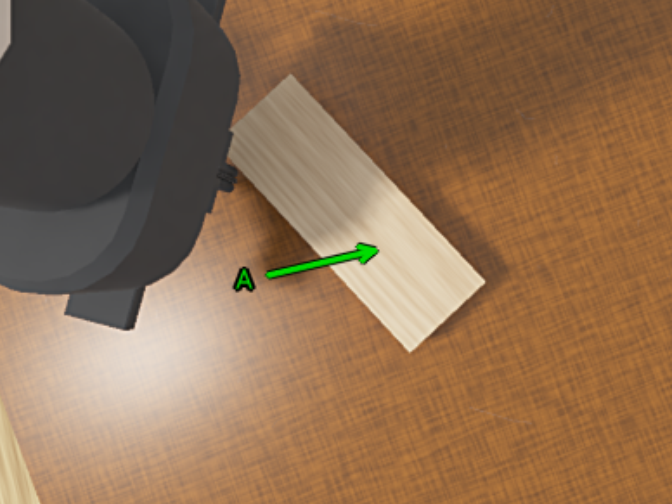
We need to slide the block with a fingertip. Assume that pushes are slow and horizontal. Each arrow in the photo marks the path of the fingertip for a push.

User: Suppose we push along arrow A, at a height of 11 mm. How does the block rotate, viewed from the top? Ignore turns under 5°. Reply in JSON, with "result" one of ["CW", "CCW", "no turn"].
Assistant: {"result": "CCW"}
